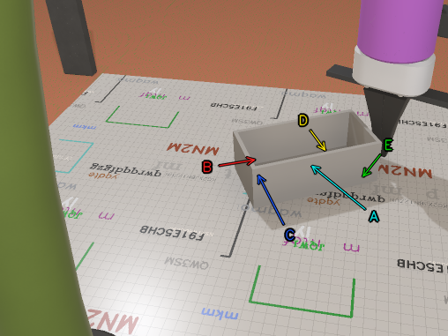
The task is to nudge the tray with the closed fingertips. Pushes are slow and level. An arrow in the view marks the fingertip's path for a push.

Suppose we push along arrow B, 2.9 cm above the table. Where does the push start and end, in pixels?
From (219, 165) to (254, 159)

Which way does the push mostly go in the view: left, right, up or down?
right

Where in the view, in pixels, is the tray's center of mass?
(305, 160)

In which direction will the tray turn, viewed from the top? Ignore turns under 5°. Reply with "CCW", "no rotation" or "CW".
no rotation
